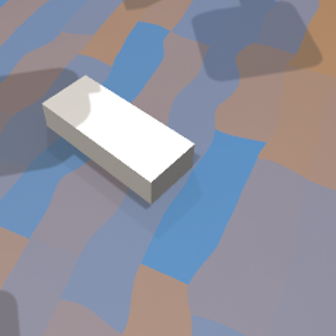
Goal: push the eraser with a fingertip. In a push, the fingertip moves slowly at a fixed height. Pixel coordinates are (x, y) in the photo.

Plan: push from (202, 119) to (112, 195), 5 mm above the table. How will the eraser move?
It slides, and turns clockwise by about 60° (seen from above).
